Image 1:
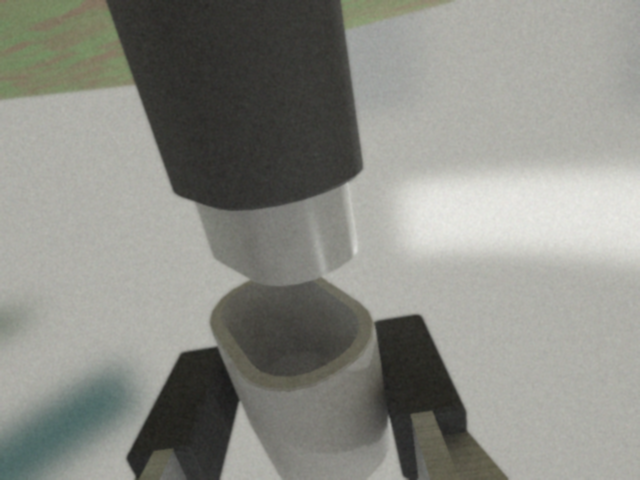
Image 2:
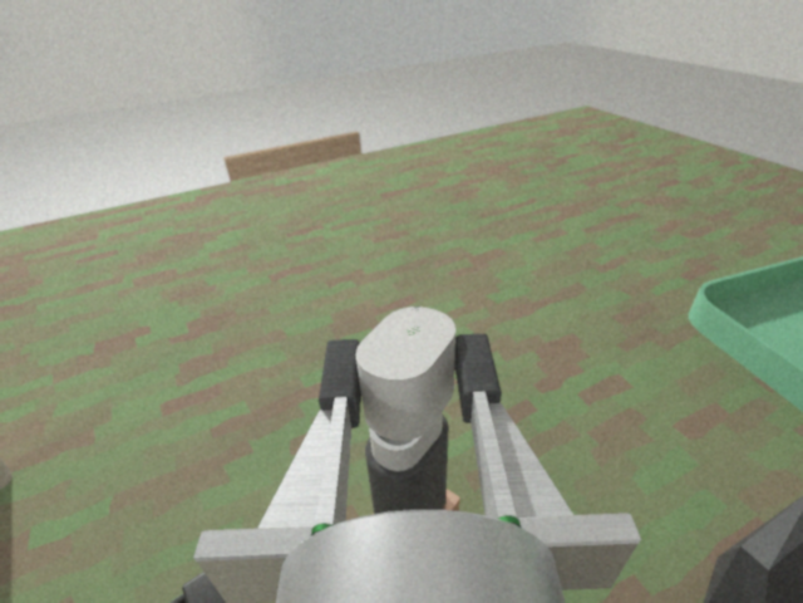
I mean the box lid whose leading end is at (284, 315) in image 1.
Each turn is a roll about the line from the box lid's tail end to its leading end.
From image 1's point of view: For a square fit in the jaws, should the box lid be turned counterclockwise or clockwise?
Clockwise

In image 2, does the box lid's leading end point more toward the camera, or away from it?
Away

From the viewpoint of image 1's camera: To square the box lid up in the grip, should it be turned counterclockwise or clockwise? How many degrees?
32° clockwise

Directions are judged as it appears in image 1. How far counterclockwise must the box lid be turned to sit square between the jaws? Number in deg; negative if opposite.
-32
